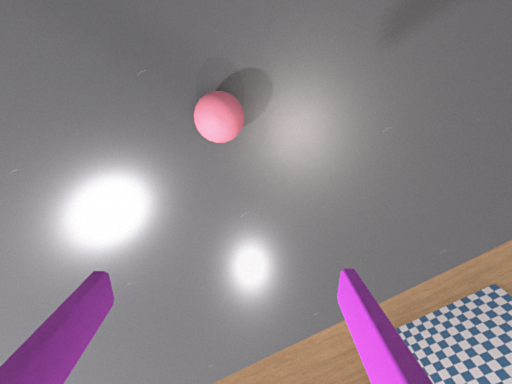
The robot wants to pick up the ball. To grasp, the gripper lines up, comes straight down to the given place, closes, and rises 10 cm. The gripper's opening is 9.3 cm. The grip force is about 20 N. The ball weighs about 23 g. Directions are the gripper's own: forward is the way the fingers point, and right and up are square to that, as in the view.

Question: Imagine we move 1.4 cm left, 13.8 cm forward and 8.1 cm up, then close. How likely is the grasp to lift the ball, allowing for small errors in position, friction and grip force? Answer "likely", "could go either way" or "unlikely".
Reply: unlikely

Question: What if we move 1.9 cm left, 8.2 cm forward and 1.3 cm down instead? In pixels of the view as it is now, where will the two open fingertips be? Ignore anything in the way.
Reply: (144, 223) and (274, 222)

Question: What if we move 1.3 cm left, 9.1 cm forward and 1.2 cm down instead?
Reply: (157, 216) and (281, 215)

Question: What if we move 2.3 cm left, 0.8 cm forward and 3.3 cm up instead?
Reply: (47, 205) and (285, 204)

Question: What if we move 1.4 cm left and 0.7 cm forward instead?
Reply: (87, 275) and (302, 273)

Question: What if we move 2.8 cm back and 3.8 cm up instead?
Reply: (32, 240) and (387, 238)

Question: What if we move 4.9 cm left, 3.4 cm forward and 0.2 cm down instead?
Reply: (48, 247) and (226, 245)

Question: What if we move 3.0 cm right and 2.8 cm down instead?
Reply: (192, 336) and (398, 333)

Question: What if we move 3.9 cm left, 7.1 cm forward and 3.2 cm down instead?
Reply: (114, 255) and (247, 254)
